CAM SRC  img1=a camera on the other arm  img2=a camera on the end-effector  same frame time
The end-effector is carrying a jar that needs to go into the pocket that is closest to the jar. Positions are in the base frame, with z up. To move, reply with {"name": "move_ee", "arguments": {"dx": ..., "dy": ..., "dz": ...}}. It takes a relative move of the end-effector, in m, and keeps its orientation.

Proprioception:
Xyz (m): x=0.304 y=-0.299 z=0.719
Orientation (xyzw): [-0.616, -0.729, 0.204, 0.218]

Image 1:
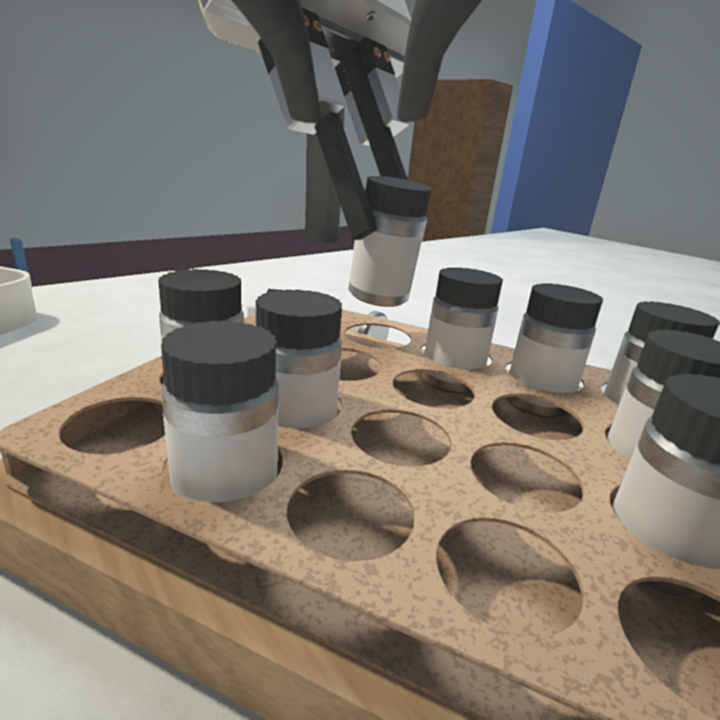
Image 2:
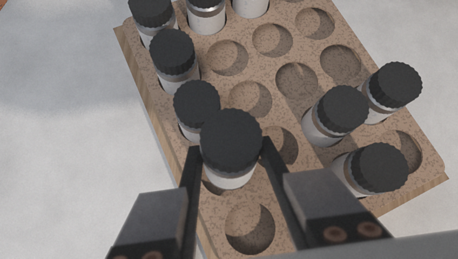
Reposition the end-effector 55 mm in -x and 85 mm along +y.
{"name": "move_ee", "arguments": {"dx": -0.055, "dy": 0.085, "dz": 0.000}}
